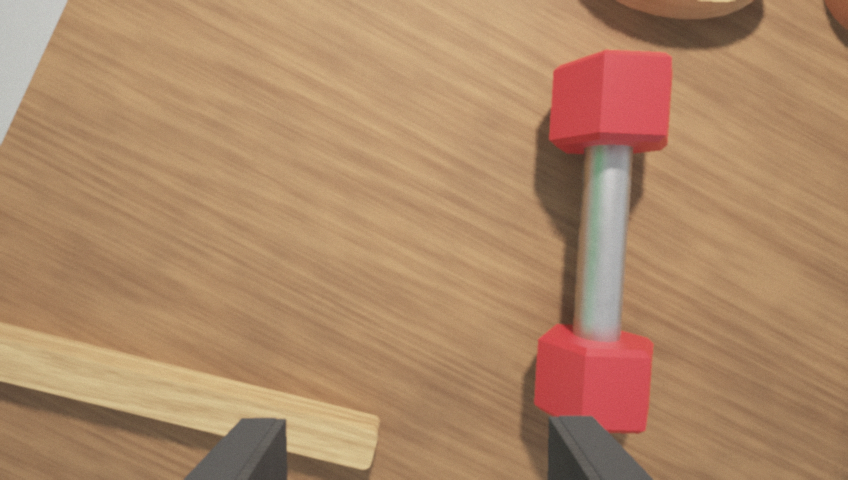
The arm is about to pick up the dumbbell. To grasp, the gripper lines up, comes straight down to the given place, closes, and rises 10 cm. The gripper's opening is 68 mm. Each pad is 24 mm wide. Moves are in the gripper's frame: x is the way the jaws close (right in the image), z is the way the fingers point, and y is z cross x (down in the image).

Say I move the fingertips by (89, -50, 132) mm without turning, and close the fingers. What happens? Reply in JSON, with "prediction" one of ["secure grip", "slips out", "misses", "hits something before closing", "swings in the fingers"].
{"prediction": "secure grip"}

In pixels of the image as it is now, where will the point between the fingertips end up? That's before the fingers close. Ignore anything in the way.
(579, 240)
